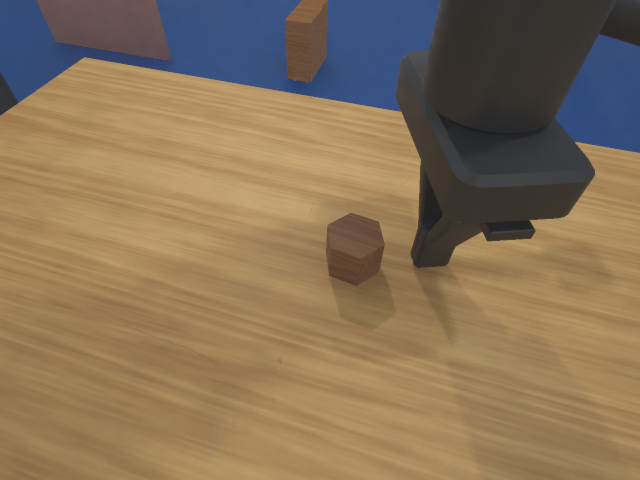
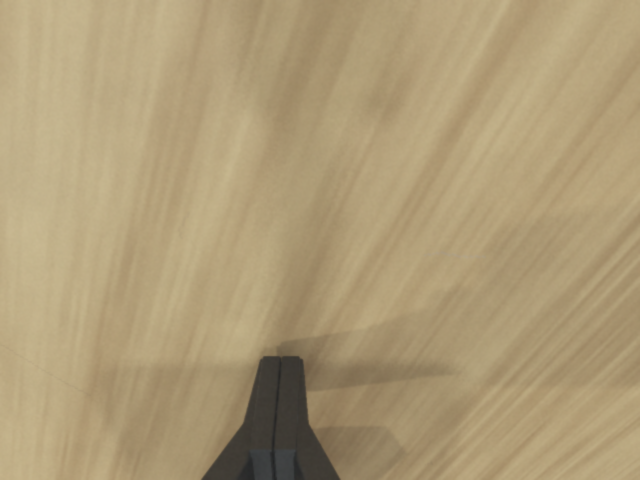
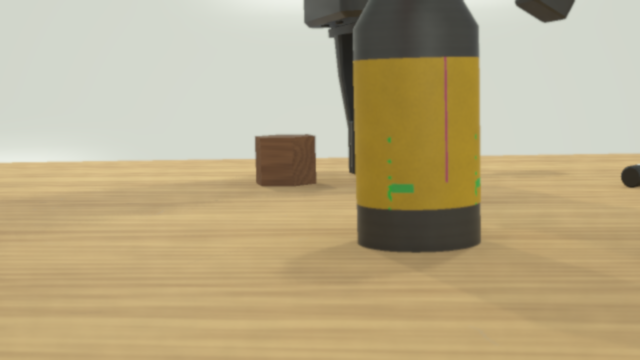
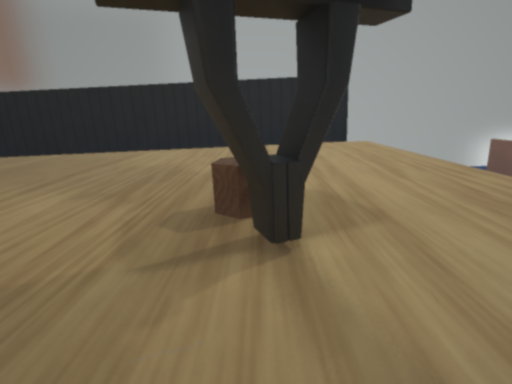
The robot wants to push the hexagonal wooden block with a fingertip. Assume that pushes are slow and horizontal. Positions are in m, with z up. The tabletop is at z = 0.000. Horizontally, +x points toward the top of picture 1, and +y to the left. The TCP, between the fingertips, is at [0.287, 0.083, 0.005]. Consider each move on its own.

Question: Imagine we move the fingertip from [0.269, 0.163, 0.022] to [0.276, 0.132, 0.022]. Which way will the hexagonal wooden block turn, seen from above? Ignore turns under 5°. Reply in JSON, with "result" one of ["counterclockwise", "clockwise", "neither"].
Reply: {"result": "counterclockwise"}

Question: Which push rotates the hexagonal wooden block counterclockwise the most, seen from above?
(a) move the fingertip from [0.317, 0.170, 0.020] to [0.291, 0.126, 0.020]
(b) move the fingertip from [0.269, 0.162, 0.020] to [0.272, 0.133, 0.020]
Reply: (b)

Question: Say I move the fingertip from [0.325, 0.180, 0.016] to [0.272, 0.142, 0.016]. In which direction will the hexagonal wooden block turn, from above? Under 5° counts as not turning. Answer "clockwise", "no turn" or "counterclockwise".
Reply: counterclockwise

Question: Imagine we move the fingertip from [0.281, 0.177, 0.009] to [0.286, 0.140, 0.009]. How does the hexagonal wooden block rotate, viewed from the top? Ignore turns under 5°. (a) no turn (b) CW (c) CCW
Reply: a

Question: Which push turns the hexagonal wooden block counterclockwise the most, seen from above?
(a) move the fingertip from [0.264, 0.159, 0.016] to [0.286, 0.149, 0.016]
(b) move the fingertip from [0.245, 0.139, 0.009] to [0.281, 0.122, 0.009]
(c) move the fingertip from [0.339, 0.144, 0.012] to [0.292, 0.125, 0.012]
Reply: (b)

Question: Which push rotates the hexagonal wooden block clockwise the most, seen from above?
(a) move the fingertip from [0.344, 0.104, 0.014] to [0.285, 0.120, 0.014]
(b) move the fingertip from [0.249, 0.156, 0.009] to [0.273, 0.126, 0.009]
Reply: (a)
